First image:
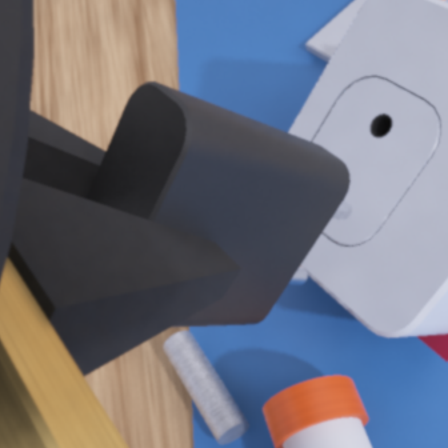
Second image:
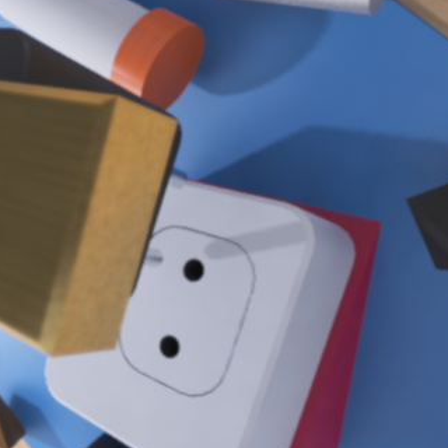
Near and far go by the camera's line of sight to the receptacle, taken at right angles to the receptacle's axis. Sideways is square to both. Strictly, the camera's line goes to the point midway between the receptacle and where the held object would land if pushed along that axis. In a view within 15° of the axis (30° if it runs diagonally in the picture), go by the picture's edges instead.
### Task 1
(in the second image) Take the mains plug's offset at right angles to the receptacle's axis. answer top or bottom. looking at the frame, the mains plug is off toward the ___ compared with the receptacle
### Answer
top
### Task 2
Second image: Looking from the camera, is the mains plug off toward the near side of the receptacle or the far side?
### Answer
Far side
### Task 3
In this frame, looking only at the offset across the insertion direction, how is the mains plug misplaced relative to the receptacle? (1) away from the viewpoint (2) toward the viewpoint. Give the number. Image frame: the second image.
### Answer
1
